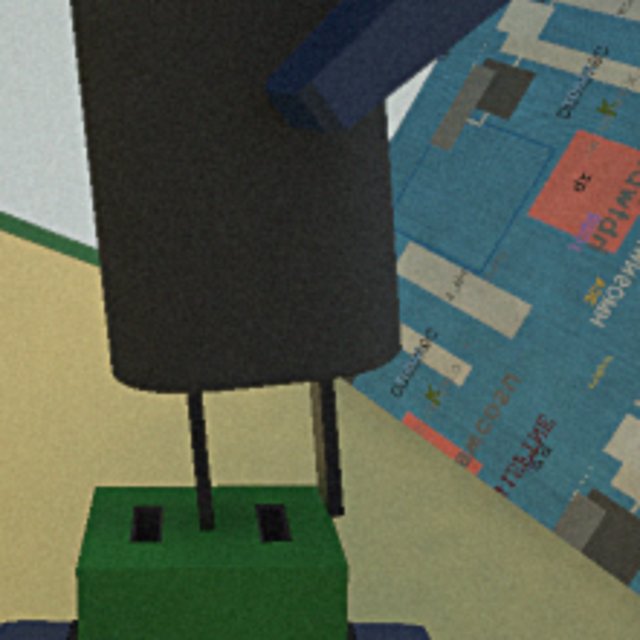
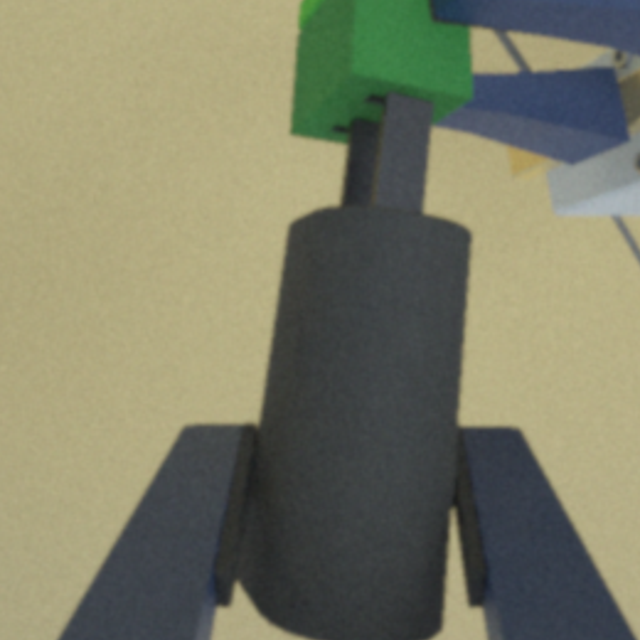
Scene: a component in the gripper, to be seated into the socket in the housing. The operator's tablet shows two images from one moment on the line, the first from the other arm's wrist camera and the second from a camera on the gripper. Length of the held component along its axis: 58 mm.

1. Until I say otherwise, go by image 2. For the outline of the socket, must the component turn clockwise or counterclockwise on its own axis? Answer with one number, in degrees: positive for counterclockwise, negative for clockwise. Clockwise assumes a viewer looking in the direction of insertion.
-2.1
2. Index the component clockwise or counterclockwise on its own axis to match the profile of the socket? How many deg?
clockwise, 2.1°
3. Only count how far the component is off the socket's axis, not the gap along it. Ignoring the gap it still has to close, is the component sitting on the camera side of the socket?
Yes
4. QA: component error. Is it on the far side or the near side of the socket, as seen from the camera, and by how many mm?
Near side, 5.6 mm
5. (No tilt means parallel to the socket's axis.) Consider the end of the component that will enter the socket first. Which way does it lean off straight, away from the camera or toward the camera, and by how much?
Toward the camera, 3.4°
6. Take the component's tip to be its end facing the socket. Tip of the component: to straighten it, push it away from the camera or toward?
Away
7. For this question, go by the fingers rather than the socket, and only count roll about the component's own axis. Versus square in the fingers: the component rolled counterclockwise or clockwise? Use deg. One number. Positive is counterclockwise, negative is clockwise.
-20.1
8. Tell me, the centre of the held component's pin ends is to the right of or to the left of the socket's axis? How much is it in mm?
right, 2.1 mm
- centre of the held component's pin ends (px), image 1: (268, 512)
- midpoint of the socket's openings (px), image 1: (210, 523)
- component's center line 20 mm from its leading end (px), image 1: (251, 320)
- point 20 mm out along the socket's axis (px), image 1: (209, 332)
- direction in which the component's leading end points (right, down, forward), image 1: [0.10, 0.98, 0.15]
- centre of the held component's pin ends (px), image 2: (390, 109)
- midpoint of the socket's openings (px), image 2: (374, 118)
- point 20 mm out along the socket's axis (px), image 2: (370, 259)
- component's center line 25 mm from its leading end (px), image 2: (368, 299)
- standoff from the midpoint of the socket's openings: 0.9 mm
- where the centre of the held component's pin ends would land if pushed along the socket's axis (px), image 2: (390, 103)
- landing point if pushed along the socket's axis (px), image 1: (268, 521)
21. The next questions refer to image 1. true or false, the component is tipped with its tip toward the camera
true
